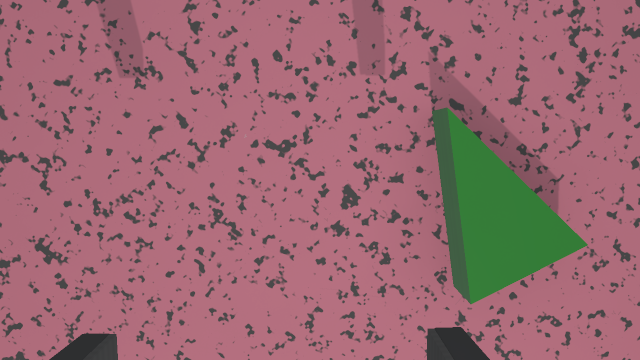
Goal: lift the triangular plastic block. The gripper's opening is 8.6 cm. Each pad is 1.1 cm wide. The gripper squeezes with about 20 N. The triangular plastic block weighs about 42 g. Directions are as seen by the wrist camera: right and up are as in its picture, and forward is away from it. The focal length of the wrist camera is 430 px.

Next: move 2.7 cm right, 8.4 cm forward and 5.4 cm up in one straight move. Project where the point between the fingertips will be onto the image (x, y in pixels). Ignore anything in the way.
(348, 167)

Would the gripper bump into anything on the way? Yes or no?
Yes

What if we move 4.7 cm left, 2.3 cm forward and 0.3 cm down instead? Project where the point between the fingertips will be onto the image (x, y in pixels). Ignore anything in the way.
(139, 332)

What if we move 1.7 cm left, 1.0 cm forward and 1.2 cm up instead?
(221, 298)

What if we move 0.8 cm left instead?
(242, 350)

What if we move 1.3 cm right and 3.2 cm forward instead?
(319, 314)
